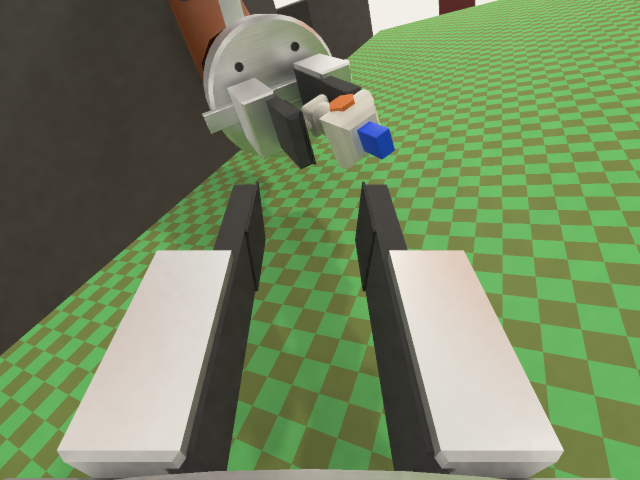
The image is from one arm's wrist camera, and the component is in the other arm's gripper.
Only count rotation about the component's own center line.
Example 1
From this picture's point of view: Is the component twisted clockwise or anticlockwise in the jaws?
anticlockwise
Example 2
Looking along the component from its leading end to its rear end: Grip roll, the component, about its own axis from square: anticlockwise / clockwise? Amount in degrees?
10 degrees anticlockwise
